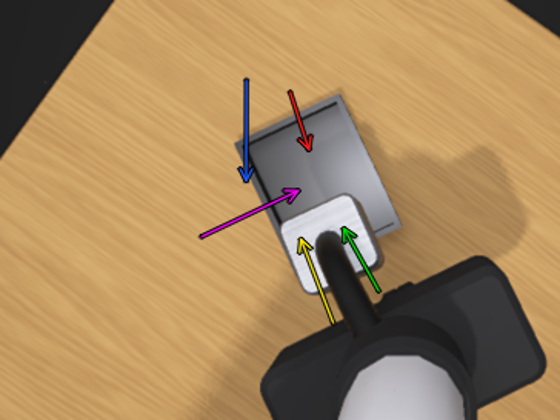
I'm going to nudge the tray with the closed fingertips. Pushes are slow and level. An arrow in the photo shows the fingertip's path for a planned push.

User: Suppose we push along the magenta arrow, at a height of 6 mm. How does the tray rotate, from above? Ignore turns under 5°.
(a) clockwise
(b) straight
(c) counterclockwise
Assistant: b
